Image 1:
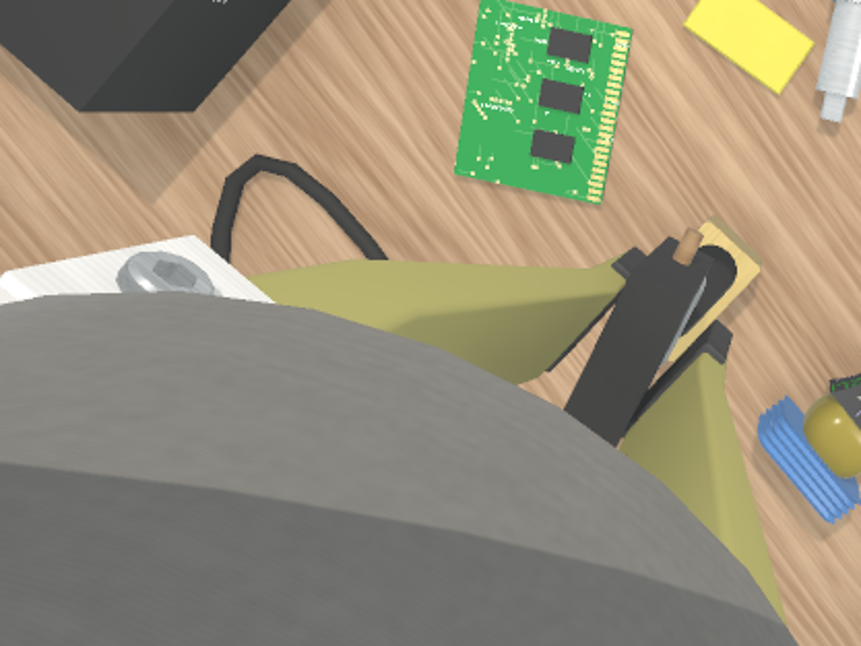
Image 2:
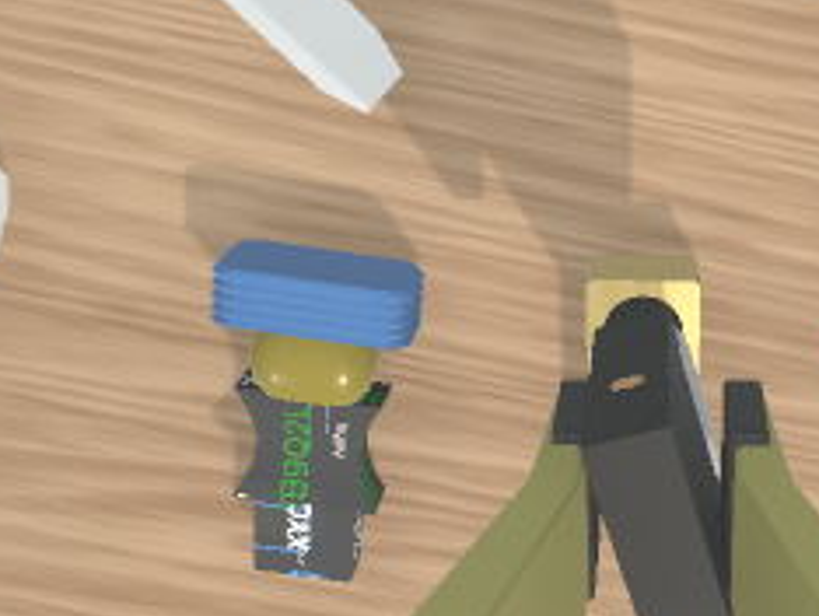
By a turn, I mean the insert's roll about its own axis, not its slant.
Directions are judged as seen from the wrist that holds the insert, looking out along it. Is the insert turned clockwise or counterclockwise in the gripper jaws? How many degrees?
16 degrees counterclockwise
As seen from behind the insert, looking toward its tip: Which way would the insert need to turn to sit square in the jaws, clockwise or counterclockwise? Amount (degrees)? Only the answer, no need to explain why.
16 degrees clockwise
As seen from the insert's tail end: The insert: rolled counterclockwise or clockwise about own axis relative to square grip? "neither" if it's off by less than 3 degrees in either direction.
counterclockwise
